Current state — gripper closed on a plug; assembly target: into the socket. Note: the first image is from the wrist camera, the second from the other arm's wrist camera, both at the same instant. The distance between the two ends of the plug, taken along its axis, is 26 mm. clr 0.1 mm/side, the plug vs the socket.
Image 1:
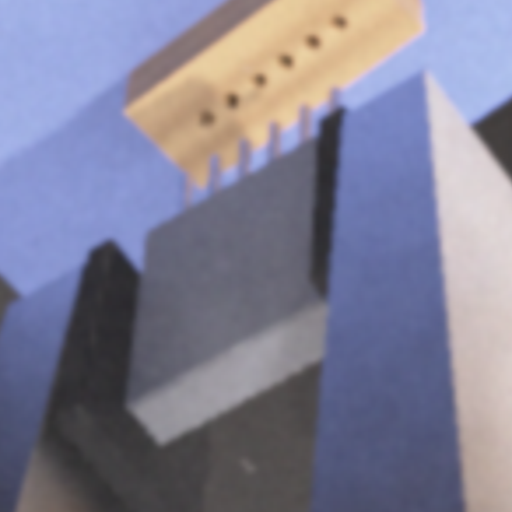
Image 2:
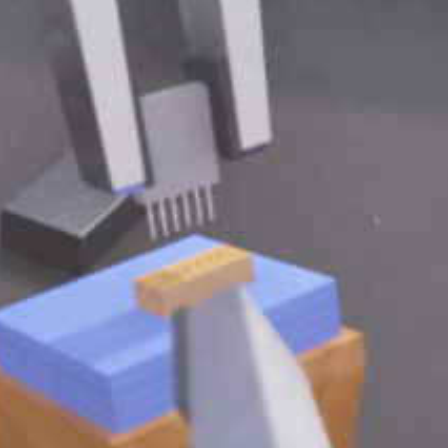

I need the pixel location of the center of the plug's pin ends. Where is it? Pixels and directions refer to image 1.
(260, 135)
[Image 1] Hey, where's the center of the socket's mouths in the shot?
(271, 72)
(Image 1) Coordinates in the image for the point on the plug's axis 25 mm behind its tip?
(251, 358)
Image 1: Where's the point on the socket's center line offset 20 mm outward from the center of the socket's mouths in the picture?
(266, 229)
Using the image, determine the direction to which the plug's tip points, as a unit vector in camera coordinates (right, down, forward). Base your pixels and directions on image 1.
[0.07, -0.39, 0.92]
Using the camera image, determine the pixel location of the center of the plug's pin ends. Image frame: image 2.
(182, 228)
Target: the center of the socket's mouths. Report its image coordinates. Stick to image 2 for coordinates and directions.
(192, 266)
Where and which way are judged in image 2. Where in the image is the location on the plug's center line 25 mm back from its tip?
(163, 99)
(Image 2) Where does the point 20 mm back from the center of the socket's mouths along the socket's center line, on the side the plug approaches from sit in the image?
(177, 164)
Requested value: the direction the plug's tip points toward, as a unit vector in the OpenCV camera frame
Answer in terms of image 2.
[0.17, 0.95, 0.24]
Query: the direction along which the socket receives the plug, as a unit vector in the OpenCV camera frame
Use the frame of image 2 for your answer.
[0.17, 0.95, 0.24]
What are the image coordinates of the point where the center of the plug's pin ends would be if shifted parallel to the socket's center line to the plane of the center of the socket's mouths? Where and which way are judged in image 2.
(188, 267)
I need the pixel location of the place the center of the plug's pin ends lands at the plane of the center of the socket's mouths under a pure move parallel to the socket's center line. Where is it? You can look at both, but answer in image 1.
(262, 78)
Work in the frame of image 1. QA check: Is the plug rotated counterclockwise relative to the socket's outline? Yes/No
No
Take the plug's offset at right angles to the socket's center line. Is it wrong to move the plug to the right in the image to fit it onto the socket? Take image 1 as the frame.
No
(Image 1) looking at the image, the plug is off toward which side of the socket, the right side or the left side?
the left side
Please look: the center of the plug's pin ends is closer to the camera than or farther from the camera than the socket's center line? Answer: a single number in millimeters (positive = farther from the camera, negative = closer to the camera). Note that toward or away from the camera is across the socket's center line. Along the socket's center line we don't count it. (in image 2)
-0.4
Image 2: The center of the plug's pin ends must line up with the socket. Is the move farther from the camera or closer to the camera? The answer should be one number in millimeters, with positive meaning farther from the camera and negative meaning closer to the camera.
0.4
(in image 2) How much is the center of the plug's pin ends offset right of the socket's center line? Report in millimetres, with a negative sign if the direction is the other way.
-0.7
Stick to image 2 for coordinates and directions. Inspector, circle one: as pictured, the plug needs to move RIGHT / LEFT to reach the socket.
Right
